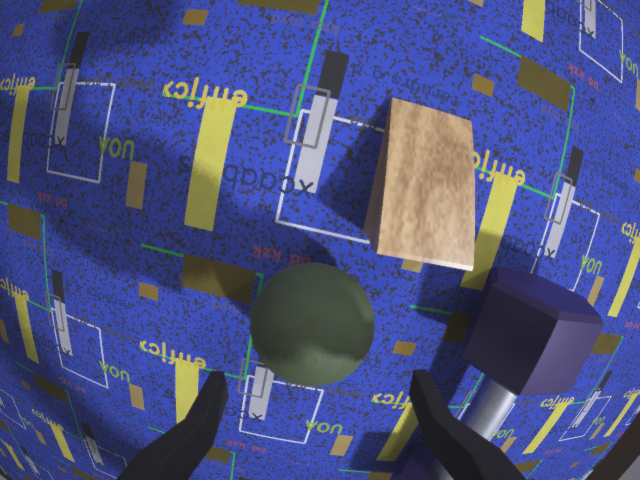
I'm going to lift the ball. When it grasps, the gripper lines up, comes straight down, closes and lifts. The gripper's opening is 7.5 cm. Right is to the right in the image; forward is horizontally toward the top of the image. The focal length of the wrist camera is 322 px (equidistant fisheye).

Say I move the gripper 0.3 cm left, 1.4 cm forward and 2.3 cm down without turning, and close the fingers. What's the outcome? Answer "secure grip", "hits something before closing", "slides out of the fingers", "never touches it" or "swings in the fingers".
secure grip

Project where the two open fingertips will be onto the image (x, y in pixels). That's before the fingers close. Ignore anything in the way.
(229, 328) and (396, 327)

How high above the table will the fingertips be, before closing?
3.5 cm
